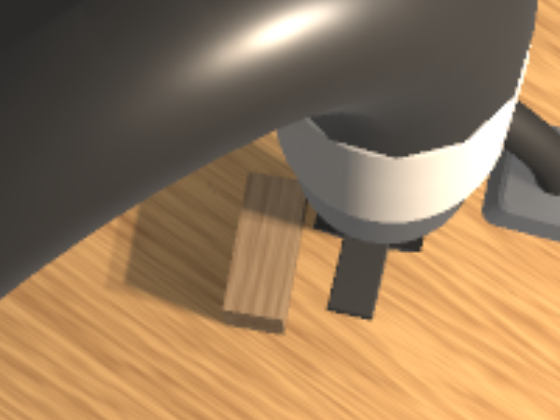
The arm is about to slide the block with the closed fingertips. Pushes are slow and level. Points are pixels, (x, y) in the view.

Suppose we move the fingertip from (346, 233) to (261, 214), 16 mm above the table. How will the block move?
It slides, and turns counterclockwise by about 40° (seen from above).

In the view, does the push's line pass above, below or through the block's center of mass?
Above it

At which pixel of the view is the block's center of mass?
(266, 254)

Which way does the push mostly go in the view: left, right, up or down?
left
